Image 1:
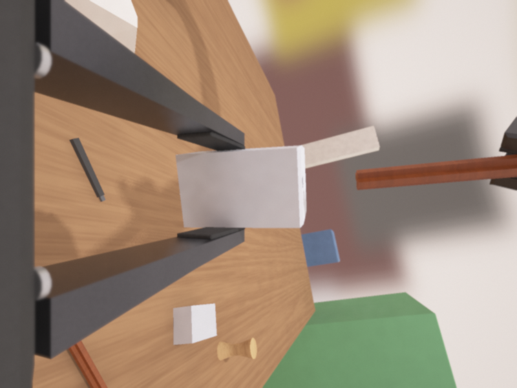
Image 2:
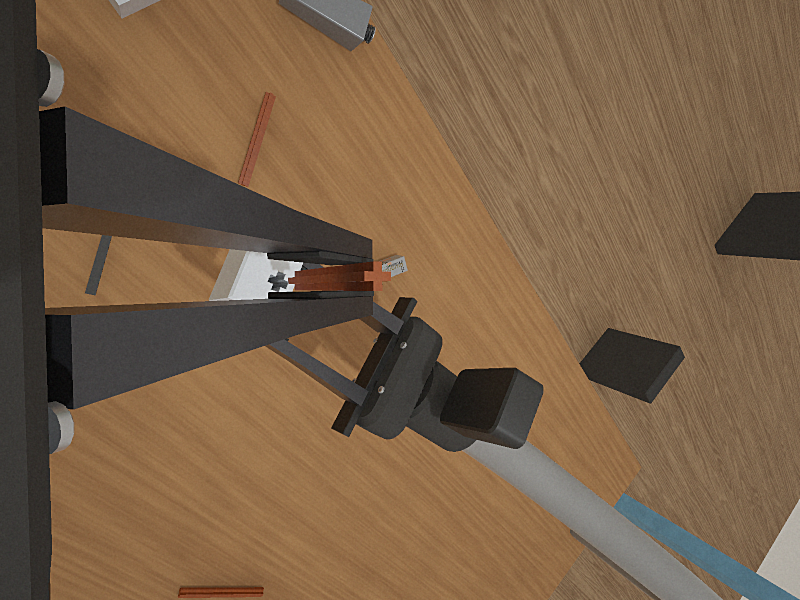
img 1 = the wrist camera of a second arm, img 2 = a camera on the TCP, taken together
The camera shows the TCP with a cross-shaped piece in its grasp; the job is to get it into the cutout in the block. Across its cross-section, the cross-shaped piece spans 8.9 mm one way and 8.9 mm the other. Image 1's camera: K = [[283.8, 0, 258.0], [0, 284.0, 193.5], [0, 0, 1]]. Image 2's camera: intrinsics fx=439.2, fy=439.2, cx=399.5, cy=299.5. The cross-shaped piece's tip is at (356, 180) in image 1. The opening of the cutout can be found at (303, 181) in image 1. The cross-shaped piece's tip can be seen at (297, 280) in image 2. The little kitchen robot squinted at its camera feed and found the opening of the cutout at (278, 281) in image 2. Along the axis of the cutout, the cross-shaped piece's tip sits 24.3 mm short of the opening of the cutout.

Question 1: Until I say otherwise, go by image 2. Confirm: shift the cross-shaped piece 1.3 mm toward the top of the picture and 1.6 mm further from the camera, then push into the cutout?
No. That move goes the wrong way. Swing the cross-shaped piece's tail end 3.1 degrees further from the camera, pivoting on its tip. Roll it 22.5 degrees clockwise, as seen from its tail end. Shift the cross-shaped piece 1.3 mm toward the top of the picture and 1.6 mm nearer to the camera. Then guide it straight in.
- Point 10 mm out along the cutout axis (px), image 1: (324, 180)
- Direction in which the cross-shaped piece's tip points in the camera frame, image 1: [-0.97, 0.08, 0.21]
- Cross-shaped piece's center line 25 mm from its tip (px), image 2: (314, 279)
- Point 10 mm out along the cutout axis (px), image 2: (284, 280)
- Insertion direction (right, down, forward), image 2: [-0.53, 0.02, 0.85]
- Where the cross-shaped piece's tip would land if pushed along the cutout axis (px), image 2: (282, 283)
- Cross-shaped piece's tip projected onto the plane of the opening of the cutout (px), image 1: (302, 181)

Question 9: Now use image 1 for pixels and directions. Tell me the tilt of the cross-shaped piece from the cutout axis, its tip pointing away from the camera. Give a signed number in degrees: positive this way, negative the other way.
-1.0

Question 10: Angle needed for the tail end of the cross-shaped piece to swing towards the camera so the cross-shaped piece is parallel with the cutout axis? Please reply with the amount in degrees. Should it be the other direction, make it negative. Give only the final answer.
+1.0
